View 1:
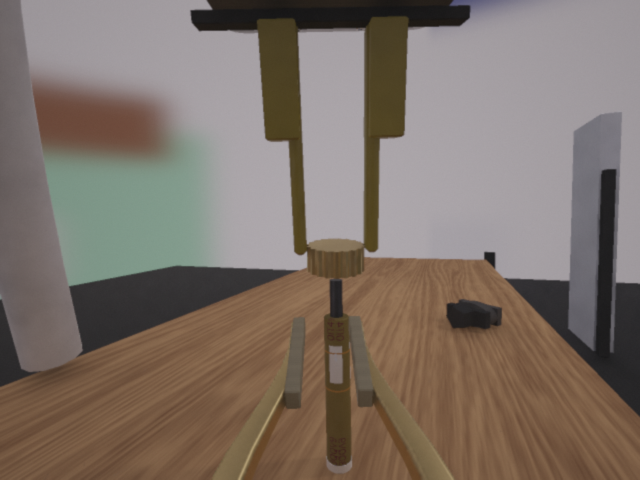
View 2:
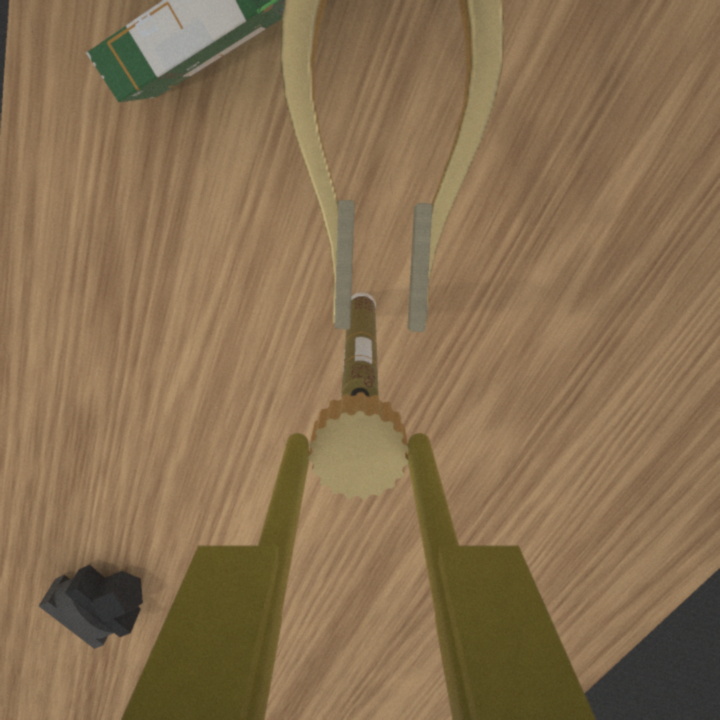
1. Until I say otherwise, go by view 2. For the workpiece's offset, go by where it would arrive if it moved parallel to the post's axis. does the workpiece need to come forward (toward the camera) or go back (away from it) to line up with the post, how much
back, 2 mm
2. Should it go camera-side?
No.
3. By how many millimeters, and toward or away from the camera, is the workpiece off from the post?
2 mm toward the camera.
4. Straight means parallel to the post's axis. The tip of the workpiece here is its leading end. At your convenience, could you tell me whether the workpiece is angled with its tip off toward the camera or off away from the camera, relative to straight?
Away
